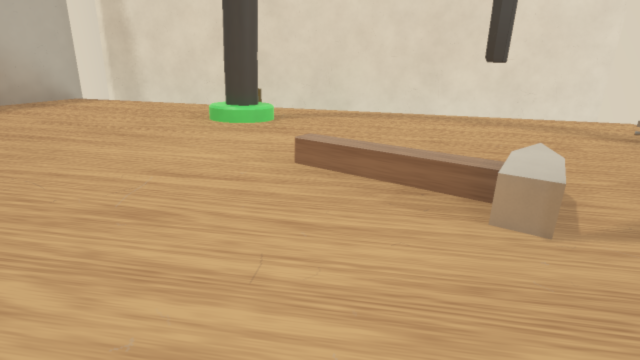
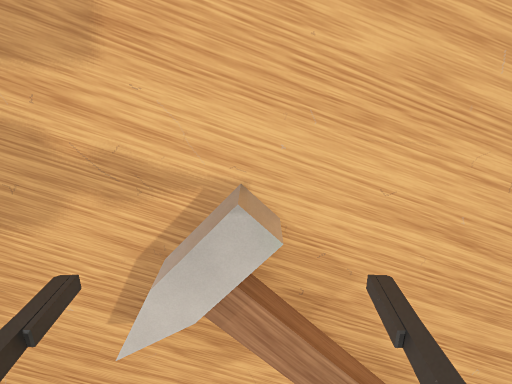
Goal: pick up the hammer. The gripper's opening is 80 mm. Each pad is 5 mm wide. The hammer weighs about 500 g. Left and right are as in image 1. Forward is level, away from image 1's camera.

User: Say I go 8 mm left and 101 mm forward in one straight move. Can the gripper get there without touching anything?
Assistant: Yes.
